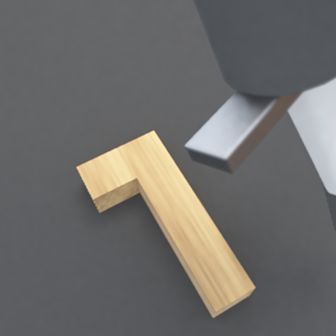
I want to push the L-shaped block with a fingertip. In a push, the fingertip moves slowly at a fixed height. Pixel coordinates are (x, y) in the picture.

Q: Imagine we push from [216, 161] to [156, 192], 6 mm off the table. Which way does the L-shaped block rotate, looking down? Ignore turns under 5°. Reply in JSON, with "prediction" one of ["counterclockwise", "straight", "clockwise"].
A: {"prediction": "counterclockwise"}
